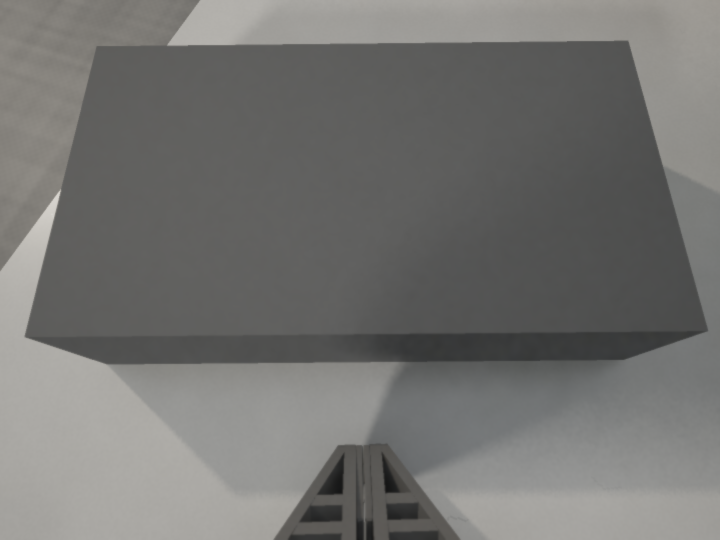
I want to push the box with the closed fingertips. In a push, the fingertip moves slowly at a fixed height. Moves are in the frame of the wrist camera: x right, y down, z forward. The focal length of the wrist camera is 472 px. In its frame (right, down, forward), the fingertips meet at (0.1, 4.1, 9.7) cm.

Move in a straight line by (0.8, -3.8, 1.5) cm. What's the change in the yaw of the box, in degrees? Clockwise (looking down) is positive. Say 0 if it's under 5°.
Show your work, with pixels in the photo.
The push goes from (363, 470) to (398, 282).
In the photo, it goes mostly up.
The center of mass is at (363, 205). Projected to the push's height, it's at (363, 222).
The push's line passes right of the center of mass.
Pushing up, right of the center of mass, turns it counterclockwise.
Answer: -7

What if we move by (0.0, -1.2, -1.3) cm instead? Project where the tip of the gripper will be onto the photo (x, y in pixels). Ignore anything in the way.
(363, 432)
